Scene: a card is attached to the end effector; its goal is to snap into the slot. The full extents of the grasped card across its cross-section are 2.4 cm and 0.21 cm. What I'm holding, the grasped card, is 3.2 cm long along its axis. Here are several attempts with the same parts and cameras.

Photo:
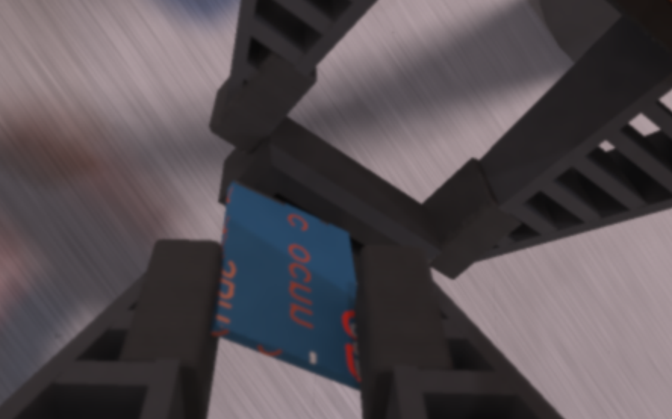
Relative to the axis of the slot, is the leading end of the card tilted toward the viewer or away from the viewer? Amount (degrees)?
Away, 1 degree

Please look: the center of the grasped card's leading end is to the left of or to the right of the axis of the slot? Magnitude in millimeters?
Left, 6 mm

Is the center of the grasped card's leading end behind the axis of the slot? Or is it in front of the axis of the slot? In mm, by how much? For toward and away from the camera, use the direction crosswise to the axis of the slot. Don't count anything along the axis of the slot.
In front, 6 mm

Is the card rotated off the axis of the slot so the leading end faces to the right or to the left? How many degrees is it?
0 degrees

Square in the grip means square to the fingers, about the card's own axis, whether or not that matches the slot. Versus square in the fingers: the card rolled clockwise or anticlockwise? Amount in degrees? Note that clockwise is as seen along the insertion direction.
Clockwise, 29 degrees

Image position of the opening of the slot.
(325, 229)

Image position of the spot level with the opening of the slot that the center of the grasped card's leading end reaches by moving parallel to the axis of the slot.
(289, 204)

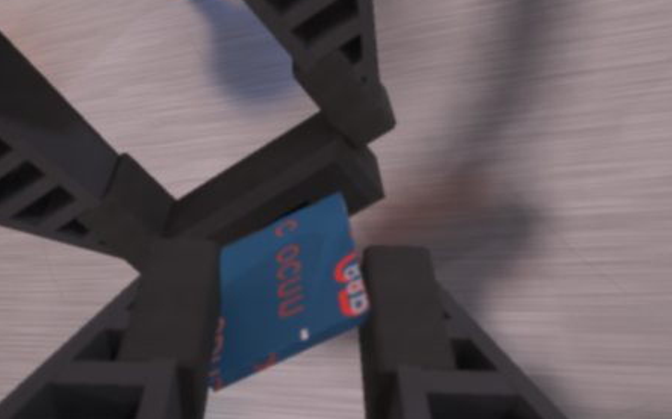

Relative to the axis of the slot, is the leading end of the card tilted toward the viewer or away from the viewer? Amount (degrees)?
Away, 9 degrees

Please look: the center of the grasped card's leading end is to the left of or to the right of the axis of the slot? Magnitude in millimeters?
Right, 4 mm

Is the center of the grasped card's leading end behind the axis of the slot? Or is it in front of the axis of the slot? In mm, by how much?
In front, 6 mm

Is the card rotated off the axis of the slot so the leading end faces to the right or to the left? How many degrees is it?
Left, 3 degrees

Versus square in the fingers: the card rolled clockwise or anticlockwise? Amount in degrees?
Anticlockwise, 28 degrees

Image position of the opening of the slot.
(258, 236)

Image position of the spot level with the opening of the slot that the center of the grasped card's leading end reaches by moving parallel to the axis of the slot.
(282, 211)

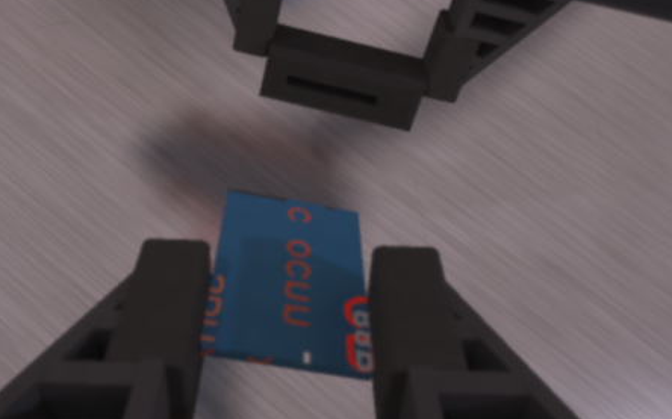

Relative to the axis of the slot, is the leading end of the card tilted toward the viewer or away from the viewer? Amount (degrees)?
0 degrees

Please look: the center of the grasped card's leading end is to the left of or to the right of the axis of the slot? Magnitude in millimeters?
Left, 5 mm

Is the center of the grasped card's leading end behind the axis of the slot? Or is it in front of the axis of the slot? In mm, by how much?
In front, 7 mm

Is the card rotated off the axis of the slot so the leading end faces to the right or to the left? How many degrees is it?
Left, 5 degrees

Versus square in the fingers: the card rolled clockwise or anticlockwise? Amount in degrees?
Clockwise, 11 degrees

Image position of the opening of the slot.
(332, 90)

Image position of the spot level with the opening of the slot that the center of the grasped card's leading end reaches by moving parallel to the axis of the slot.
(316, 65)

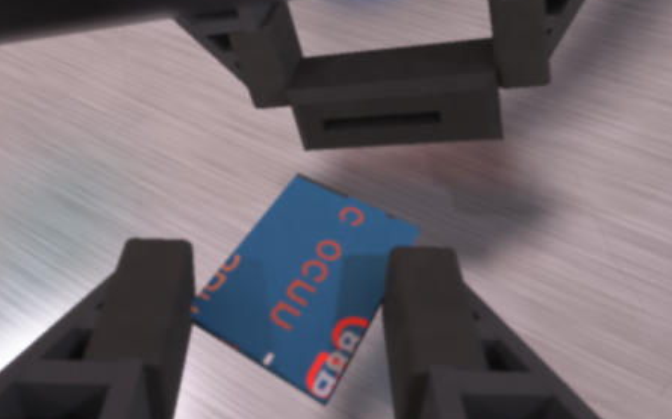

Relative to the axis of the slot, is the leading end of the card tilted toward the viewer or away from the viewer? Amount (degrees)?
Toward, 7 degrees

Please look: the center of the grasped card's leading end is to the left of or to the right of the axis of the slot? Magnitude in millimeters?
Left, 1 mm

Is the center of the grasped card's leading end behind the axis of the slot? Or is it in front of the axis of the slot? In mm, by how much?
Behind, 2 mm

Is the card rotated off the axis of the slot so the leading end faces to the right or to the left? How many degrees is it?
Right, 18 degrees

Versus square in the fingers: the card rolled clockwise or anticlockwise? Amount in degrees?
Anticlockwise, 3 degrees

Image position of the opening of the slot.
(379, 121)

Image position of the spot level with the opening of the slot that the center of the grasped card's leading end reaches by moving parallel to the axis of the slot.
(373, 126)
